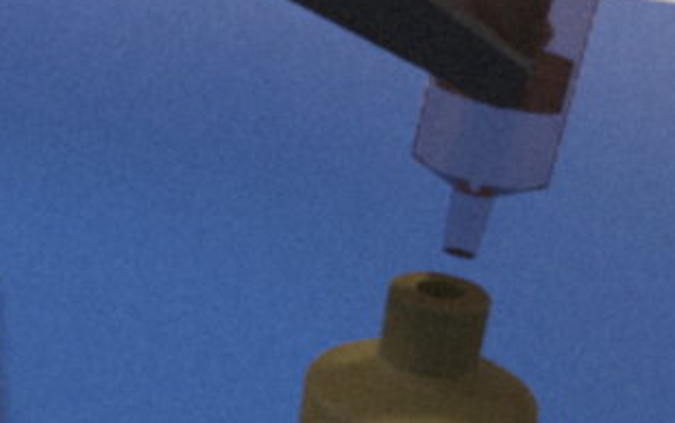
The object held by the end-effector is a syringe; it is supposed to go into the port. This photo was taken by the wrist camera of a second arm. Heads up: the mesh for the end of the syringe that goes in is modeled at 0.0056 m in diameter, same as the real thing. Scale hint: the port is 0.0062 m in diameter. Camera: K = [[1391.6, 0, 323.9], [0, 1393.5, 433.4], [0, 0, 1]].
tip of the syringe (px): x=459, y=253
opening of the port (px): x=440, y=289
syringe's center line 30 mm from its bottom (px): x=518, y=16
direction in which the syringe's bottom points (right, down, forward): [-0.20, 0.90, 0.38]
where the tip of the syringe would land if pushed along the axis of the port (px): x=454, y=274
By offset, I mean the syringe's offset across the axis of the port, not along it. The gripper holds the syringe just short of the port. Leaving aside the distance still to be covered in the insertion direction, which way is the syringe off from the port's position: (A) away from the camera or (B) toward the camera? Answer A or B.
A
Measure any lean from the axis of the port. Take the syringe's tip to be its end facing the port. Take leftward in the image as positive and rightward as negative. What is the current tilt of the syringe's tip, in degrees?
3°
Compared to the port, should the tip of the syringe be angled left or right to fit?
Right.
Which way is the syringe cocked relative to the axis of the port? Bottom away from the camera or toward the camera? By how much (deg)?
toward, 5 deg
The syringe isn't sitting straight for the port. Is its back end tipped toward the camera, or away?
Away
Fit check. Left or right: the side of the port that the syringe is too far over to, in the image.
Right
